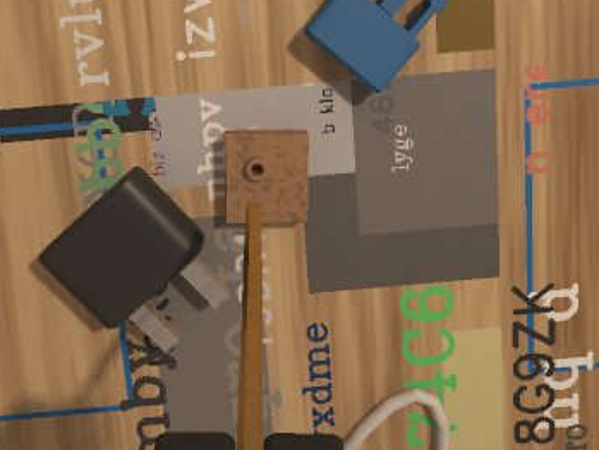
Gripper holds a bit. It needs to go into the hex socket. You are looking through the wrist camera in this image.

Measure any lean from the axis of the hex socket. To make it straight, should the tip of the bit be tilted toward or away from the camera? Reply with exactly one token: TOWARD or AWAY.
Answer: AWAY
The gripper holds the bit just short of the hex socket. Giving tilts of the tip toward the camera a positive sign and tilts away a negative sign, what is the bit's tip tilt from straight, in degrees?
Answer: +20°
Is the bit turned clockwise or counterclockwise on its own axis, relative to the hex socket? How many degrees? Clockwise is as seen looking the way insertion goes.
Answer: Can't tell exactly from this view: somewhere between 28° clockwise and 3° counterclockwise. I'd look again from closer, or from another side.
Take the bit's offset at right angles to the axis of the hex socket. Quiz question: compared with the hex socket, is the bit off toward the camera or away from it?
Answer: Away from it
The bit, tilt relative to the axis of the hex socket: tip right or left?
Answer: right
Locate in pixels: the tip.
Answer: [253, 206]
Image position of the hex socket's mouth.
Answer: [257, 169]
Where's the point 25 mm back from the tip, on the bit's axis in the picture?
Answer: [252, 282]
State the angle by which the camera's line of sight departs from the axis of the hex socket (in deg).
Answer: 15
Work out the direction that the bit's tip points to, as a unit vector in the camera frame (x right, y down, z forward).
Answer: [0.01, -0.46, 0.89]
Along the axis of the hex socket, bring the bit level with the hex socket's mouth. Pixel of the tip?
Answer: [251, 176]
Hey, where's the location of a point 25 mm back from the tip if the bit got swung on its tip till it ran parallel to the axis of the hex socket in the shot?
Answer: [256, 246]
